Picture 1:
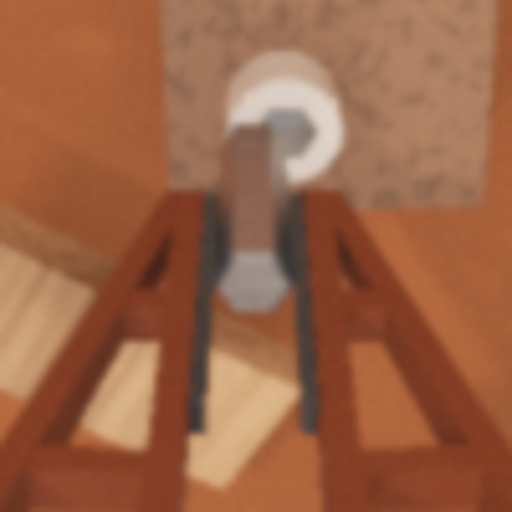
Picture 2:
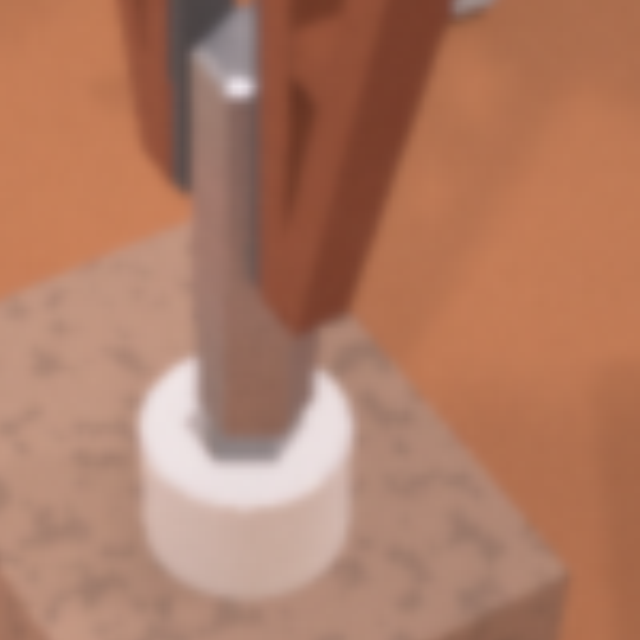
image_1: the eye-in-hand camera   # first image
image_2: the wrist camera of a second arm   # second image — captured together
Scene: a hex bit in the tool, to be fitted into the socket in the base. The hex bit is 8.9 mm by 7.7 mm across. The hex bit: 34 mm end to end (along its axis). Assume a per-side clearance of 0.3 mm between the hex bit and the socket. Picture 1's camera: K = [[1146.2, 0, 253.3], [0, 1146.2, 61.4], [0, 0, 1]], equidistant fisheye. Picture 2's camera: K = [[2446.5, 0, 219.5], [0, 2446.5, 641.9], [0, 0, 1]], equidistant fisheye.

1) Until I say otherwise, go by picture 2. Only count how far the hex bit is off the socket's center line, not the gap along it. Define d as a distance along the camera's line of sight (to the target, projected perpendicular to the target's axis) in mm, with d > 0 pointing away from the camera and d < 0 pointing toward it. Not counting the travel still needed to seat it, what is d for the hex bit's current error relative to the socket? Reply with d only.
-5.0
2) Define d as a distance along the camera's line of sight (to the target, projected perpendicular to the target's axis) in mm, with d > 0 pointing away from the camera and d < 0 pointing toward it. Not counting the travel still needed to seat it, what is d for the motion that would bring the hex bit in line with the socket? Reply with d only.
5.0
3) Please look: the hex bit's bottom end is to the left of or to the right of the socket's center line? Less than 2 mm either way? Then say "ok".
ok
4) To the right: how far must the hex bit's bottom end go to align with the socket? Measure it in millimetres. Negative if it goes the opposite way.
-0.7
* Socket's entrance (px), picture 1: [285, 133]
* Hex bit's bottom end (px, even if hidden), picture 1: [253, 145]
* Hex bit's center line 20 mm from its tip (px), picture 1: [253, 220]
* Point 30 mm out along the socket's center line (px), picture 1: [296, 241]
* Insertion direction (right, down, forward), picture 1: [-0.02, -0.37, 0.93]
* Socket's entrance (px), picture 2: [245, 422]
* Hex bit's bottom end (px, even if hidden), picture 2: [254, 403]
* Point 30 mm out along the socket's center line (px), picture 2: [242, 130]
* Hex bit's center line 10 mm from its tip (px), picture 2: [257, 309]
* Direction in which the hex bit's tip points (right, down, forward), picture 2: [-0.01, 0.58, 0.81]
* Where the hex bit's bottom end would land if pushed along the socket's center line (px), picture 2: [255, 471]
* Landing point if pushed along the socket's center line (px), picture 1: [252, 121]
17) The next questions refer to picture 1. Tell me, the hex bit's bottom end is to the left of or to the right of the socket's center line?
Left
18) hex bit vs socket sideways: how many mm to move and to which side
4.5 mm, right
